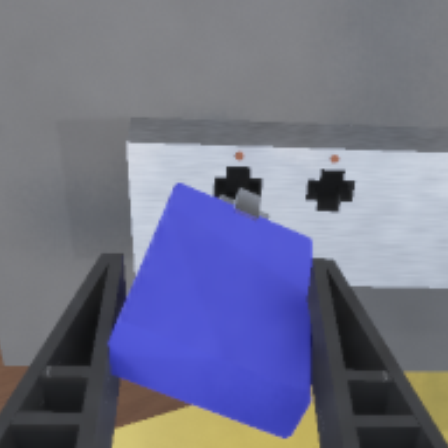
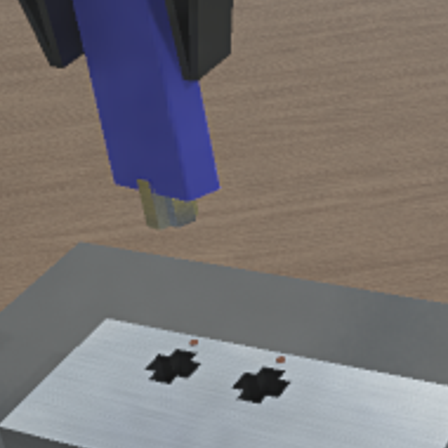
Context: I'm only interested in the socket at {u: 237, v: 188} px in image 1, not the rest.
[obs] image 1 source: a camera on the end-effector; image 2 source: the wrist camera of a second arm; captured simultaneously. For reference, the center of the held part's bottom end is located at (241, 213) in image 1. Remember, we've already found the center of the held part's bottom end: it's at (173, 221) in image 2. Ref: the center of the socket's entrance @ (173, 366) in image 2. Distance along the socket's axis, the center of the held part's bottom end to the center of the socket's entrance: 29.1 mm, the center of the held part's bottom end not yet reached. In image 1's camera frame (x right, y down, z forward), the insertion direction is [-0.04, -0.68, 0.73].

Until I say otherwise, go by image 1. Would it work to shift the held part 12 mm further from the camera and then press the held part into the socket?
No. Tilt the held part's tail end 6 deg to the right and 10 deg further from the camera, pivoting on its tip. Roll it 20 deg anticlockwise, as seen from its tail end. Then make that move, and guide it straight in.
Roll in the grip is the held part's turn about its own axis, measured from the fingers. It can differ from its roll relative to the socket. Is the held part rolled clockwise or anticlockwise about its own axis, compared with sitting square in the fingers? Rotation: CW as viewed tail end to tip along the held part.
Clockwise
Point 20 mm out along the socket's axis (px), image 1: (239, 237)
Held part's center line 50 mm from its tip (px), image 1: (212, 354)
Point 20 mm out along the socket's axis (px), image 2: (153, 288)
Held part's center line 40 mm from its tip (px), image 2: (132, 31)
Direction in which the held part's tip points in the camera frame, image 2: [0.14, 0.93, 0.34]
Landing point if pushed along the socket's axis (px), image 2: (200, 334)
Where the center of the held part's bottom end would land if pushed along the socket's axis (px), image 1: (237, 142)
